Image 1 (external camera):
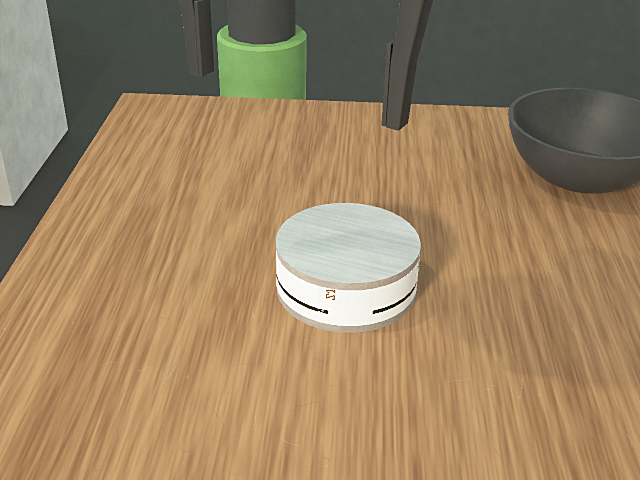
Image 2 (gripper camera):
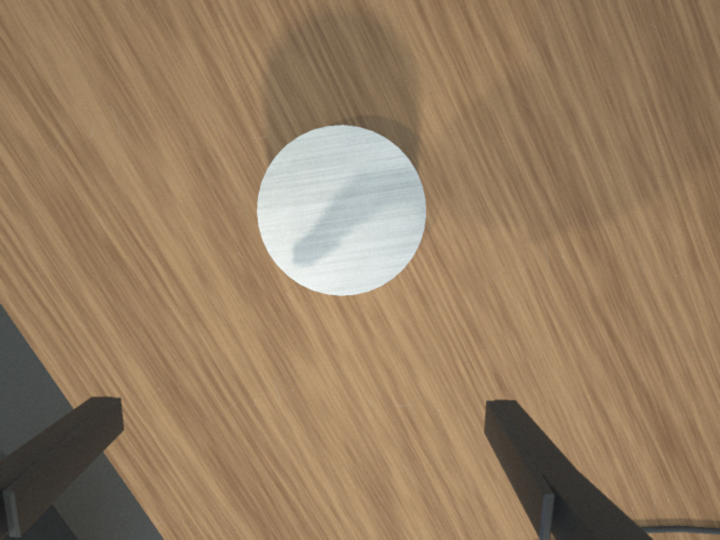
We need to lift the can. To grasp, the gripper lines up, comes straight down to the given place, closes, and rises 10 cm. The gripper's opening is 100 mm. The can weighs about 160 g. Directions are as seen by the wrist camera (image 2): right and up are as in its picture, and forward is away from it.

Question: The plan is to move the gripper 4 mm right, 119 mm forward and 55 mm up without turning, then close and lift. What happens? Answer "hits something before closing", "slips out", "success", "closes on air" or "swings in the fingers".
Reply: success

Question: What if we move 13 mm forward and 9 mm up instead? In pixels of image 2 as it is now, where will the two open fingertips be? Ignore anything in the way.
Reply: [147, 368] and [472, 371]

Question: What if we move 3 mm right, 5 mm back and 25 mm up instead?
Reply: [124, 324] and [500, 328]

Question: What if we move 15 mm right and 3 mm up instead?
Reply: [178, 402] and [539, 404]

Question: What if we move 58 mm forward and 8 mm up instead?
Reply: [201, 345] and [443, 347]

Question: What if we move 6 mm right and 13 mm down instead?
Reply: [144, 461] and [504, 463]

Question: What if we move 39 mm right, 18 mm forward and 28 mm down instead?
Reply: [278, 482] and [590, 484]

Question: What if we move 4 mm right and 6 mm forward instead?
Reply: [149, 406] and [493, 409]

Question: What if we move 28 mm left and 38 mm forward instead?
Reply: [103, 378] and [377, 380]
